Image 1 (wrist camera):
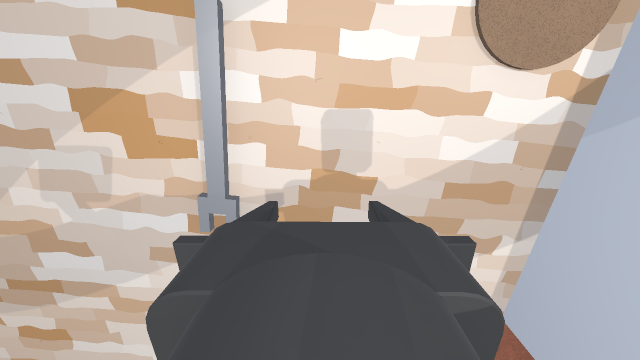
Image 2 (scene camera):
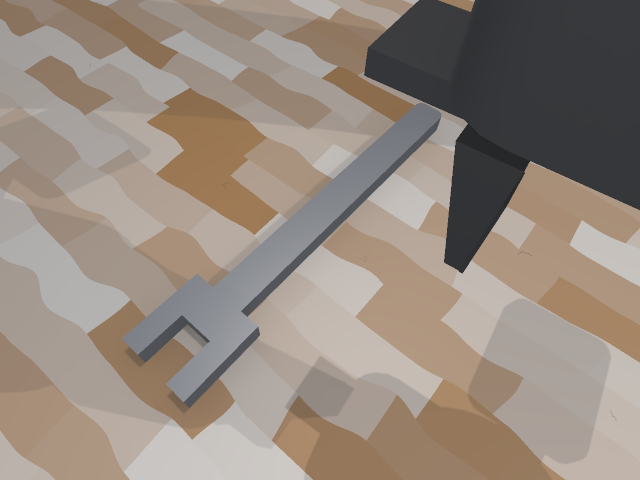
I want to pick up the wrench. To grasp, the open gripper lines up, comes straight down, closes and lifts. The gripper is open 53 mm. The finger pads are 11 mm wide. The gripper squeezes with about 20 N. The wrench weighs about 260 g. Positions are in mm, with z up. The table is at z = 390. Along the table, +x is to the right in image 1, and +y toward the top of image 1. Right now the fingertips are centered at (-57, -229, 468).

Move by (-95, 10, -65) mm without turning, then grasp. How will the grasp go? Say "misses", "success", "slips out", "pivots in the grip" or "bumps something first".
misses
